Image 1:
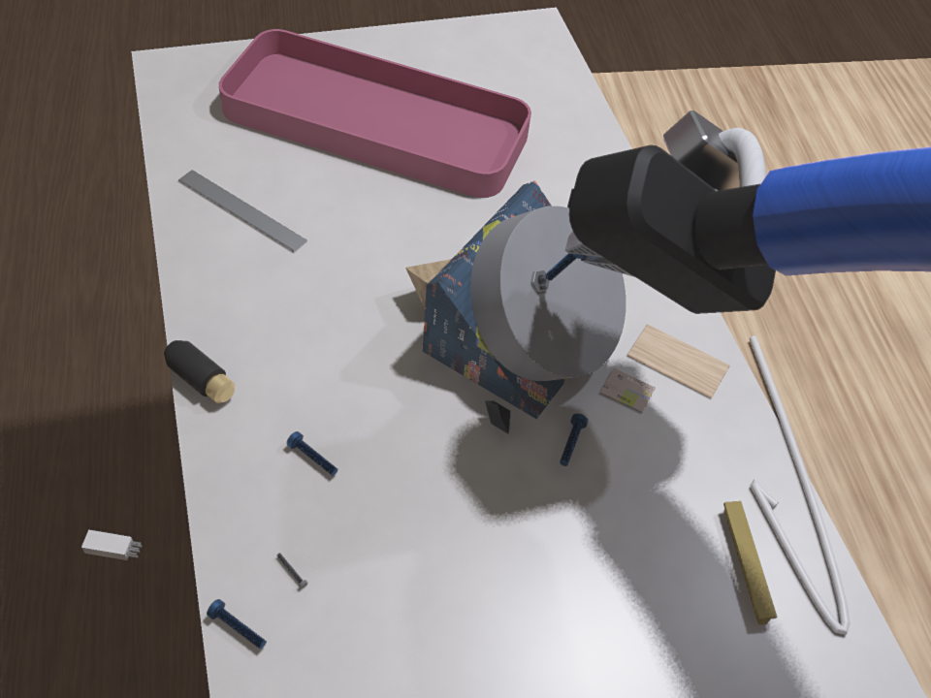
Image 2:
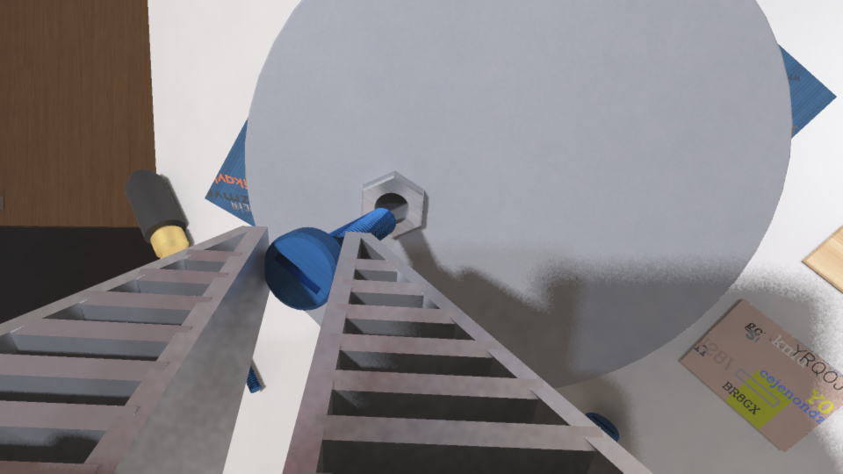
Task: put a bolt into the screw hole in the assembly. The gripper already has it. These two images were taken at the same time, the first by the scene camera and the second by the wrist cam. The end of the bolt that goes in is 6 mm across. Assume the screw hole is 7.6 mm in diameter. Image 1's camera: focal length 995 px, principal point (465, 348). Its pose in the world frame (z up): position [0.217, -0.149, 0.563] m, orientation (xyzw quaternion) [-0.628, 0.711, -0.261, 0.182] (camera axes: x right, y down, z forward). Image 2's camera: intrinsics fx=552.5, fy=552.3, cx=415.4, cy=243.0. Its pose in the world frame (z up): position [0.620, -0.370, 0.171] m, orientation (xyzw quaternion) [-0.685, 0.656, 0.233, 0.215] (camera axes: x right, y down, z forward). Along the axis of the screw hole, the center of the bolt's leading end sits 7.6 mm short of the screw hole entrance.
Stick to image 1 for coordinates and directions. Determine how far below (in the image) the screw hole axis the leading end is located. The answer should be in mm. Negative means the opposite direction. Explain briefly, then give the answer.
Leading end at (548, 276), screw hole at (541, 280)
Gap along the axis ≈ 7.6 mm
Pushed straight in, it lands at (540, 278)
Its miss has a component of 1.9 px up in the image
Scale that way ≈ 1.55 px/mm
Offset = 1.9 / 1.55 = 1.2 mm
Answer: -1.2
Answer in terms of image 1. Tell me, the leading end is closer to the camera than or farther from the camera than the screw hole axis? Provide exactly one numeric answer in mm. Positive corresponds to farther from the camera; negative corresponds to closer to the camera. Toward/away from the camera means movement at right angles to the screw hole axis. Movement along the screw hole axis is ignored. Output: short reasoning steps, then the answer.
Image 1: leading end at (548, 276), screw hole at (541, 280)
Image 2: leading end at (382, 221), screw hole at (391, 208)
Let g be the gap along the axis, d the offset away from image 1's camera, and s the offset downward in image 1
s ≈ -1.2 mm
In image 1 it looks 4.8 mm out along the axis: 0.69 g + 0.72 d = 4.8
In image 2 it looks 2.9 mm out along the axis: 0.45 g - 0.56 d + 0.69 s = 2.9
Solving: g = 7.6 mm, d = -0.6 mm
Answer: -0.6
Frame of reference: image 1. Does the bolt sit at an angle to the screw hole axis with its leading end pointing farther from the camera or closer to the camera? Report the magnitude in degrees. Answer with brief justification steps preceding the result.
Leading end at (548, 276)
20 mm back along its center line: (565, 261)
If it were straight, that would be at (570, 271)
The difference has a component of 1.3 px closer to the camera
At about 1.13 px/mm, that's 1.3 / 1.13 = 1.2 mm
Its tail end leans asin(1.2 / 20) = 3° that way, so its leading end points farther from the camera
Answer: 3 deg farther
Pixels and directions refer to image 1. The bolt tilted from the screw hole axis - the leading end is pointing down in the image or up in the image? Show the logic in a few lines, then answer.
Leading end at (548, 276)
20 mm back along its center line: (565, 261)
If it were straight, that would be at (570, 271)
The difference has a component of 10.8 px up in the image
At about 1.6 px/mm, that's 10.8 / 1.6 = 6.8 mm
Its tail end leans asin(6.8 / 20) = 20° that way, so its leading end points down in the image
Answer: down
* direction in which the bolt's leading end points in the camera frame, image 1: [-0.46, 0.41, 0.78]
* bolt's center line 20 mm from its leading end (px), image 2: (346, 243)
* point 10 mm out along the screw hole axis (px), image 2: (387, 230)
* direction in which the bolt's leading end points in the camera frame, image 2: [0.25, -0.22, 0.94]
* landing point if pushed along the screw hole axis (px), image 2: (386, 205)
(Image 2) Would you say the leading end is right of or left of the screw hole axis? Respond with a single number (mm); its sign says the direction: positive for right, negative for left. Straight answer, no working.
-1.3
